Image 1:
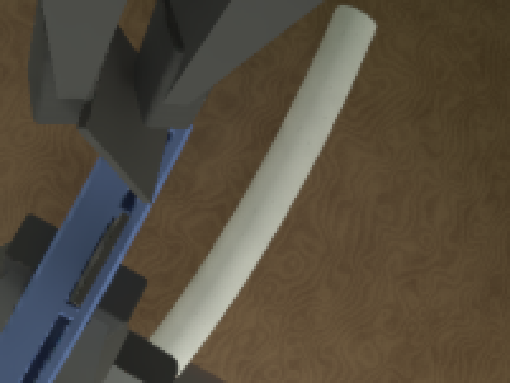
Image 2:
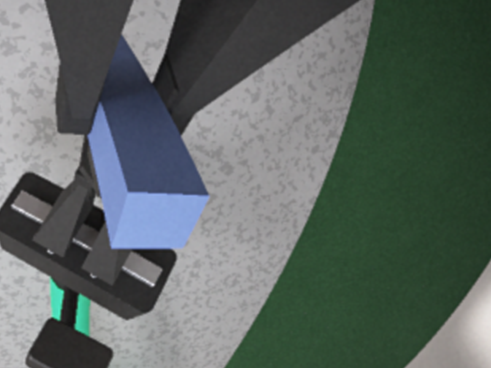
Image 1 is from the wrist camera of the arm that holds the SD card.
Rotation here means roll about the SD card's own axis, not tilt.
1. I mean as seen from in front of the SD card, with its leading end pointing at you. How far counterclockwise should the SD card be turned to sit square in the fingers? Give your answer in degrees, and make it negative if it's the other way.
-24

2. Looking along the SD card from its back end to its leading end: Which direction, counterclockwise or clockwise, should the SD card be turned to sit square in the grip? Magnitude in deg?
Counterclockwise, 24 deg

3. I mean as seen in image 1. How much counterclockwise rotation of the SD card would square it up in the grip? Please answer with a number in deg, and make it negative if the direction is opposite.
24
